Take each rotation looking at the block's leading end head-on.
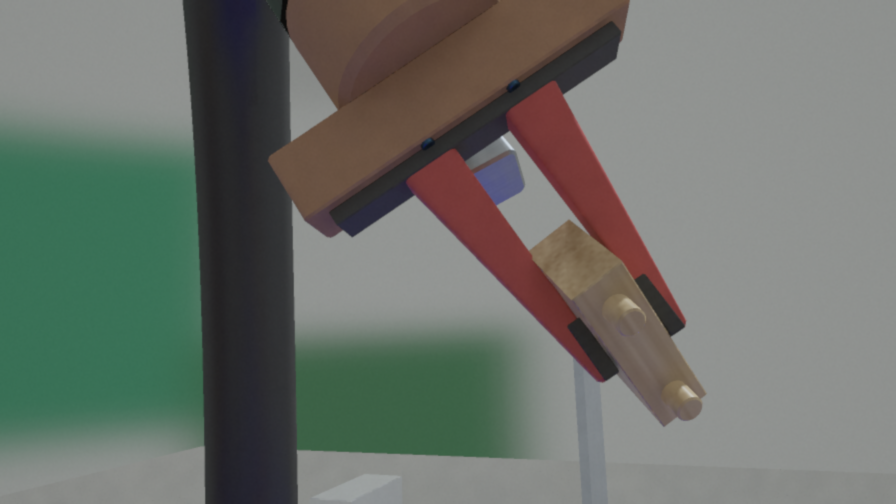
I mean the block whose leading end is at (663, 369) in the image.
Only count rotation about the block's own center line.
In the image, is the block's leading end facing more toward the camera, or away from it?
Toward

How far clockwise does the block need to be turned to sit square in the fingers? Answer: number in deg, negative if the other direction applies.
5

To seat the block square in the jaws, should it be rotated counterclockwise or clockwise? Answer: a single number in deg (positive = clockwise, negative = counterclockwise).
5
